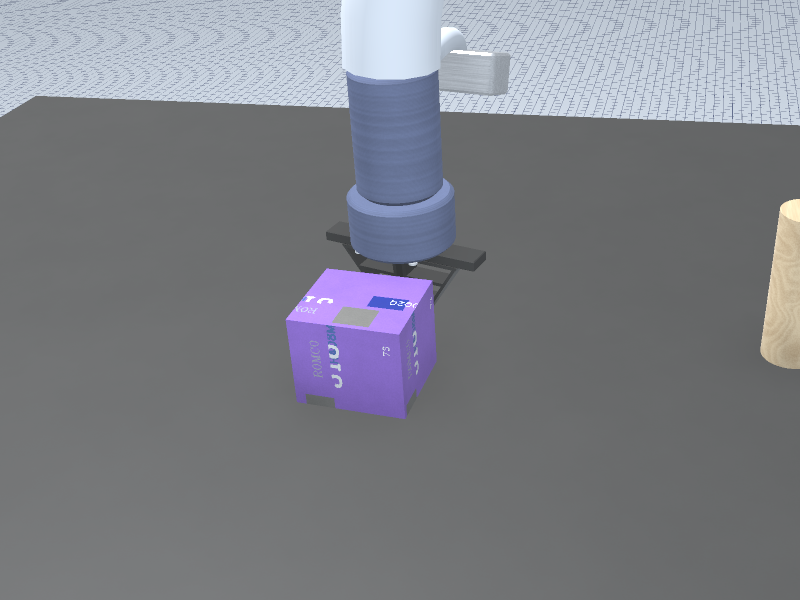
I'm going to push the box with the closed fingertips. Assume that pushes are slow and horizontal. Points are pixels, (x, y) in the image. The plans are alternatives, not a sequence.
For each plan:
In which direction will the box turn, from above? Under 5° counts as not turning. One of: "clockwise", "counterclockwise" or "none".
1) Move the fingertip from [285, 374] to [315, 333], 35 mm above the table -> clockwise
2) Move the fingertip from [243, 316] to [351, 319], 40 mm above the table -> none
